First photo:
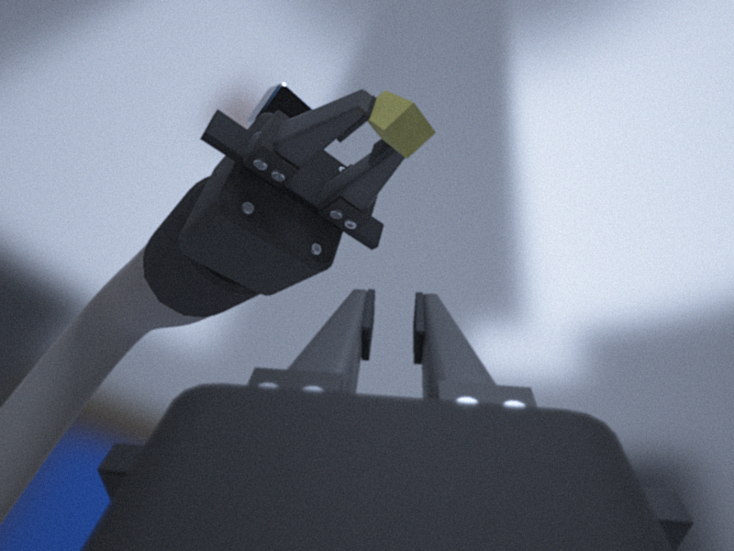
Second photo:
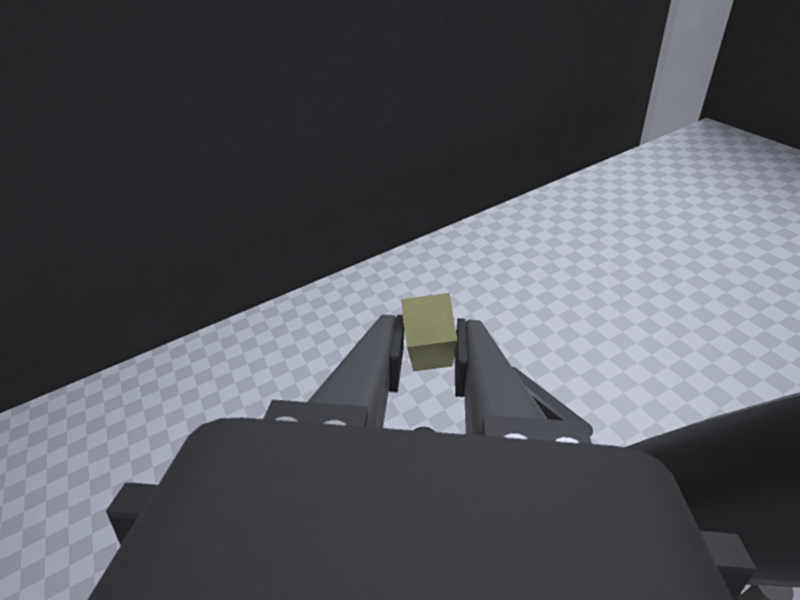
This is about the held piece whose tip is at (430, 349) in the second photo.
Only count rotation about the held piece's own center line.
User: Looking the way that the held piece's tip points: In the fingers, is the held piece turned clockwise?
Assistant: no

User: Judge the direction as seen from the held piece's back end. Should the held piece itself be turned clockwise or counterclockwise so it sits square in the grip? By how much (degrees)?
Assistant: clockwise, 11 degrees

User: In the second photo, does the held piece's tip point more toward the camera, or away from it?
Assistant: away

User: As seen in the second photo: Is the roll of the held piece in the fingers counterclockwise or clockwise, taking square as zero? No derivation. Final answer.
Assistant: counterclockwise
